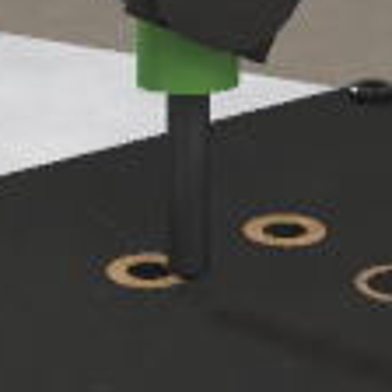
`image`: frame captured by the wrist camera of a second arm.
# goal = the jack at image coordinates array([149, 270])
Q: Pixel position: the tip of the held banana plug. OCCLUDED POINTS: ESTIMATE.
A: (188, 275)

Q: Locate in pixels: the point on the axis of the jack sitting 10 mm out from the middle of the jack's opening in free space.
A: (149, 173)

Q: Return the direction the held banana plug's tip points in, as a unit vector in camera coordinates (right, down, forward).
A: [0.02, 0.96, 0.28]

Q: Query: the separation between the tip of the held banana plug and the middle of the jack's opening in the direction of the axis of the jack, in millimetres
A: 2.7 mm

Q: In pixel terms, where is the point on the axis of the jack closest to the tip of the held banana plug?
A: (149, 245)

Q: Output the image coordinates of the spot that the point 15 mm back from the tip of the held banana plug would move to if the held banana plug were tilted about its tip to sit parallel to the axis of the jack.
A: (188, 121)

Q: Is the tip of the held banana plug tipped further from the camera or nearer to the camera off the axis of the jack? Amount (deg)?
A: nearer, 6 degrees

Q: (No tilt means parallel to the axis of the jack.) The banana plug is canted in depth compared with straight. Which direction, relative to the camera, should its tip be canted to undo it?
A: Away from the camera

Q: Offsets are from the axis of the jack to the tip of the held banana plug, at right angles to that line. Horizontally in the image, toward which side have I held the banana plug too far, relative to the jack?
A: The right.

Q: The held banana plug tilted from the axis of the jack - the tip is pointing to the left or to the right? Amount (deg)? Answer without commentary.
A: 0 degrees

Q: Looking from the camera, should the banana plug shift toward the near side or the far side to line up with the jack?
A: Far side

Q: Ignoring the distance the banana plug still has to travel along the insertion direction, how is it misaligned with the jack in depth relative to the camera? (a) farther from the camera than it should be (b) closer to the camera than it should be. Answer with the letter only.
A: b
